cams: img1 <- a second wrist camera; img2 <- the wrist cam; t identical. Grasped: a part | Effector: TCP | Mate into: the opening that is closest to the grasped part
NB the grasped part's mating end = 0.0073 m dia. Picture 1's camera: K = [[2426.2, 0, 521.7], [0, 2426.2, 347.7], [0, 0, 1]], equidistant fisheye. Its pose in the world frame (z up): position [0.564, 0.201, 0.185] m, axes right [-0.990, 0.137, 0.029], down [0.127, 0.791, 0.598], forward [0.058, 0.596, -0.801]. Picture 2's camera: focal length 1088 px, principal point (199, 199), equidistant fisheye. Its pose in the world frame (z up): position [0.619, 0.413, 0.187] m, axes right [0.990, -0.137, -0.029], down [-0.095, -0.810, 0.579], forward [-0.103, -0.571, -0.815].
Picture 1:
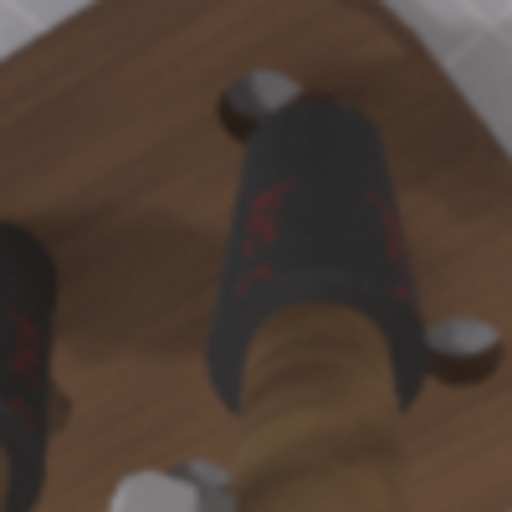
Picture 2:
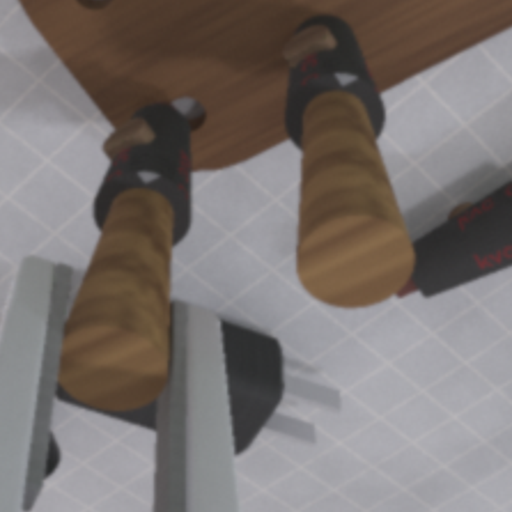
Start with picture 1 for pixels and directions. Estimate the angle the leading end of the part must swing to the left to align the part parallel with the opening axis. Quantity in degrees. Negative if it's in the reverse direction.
-3
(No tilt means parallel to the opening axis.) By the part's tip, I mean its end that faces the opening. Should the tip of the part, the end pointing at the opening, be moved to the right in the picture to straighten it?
Yes
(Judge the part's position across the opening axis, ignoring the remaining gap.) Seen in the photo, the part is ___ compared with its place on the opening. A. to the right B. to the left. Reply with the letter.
A
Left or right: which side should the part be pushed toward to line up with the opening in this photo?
left
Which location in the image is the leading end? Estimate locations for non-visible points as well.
(314, 124)
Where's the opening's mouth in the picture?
(263, 111)
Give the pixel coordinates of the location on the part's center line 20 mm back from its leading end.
(316, 259)
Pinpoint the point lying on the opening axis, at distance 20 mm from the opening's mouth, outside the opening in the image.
(248, 241)
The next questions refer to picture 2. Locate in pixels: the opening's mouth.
(186, 115)
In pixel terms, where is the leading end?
(162, 116)
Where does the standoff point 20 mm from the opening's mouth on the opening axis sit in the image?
(181, 172)
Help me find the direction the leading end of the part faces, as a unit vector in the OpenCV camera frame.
[0.08, -0.56, 0.82]
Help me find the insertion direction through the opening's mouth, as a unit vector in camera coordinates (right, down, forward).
[0.03, -0.58, 0.81]
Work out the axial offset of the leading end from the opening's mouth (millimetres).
1 mm
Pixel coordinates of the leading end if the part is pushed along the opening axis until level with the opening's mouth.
(162, 112)
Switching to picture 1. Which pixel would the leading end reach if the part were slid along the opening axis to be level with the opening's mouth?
(315, 115)
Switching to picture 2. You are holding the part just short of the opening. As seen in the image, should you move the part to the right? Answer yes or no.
Yes
